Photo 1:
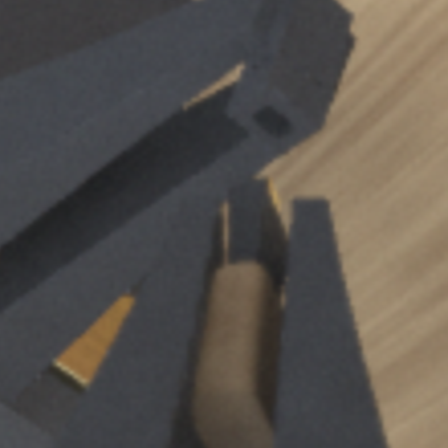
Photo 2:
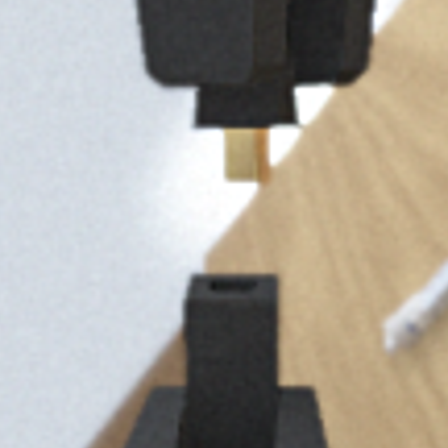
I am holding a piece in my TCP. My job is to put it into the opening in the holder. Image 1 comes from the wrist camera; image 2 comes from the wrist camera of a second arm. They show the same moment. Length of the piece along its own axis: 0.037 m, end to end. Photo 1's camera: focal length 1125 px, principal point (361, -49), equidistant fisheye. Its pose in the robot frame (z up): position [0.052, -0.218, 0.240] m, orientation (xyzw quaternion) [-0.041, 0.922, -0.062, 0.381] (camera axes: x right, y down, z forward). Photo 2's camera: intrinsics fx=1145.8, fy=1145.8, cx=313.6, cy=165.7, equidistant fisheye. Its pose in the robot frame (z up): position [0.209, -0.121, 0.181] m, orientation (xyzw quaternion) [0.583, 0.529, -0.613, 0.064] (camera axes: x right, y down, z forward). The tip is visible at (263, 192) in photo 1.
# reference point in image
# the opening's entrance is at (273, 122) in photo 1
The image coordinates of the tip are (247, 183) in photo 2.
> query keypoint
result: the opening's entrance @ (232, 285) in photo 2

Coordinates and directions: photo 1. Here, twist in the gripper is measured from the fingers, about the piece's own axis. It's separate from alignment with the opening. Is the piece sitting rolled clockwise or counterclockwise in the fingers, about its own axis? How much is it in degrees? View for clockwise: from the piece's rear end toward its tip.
Unclear from this view: probably between 12° clockwise and 25° counterclockwise. I'd look again from closer, or from another side.

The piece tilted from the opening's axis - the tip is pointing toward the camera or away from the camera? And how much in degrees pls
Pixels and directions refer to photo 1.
12° away

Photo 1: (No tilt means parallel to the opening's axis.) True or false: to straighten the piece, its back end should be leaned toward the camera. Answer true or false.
false

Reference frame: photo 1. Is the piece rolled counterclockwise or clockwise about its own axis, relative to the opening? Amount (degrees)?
Can't tell exactly from this view: probably between 52° clockwise and 15° clockwise. I'd look again from closer, or from another side.

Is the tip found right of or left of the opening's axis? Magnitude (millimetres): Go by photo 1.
1.3 mm right

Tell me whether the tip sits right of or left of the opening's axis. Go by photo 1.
right
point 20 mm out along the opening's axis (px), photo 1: (233, 247)
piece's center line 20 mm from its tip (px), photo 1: (251, 308)
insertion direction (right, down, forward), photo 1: [0.15, -0.52, 0.84]
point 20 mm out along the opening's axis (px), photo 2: (227, 77)
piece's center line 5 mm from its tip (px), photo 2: (246, 129)
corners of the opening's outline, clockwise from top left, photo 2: (209, 278), (256, 279), (255, 291), (206, 291)
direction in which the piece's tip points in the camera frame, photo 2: [0.01, 1.00, 0.02]
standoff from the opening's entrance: 10.1 mm
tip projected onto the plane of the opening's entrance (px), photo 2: (249, 286)
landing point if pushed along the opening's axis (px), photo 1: (282, 132)
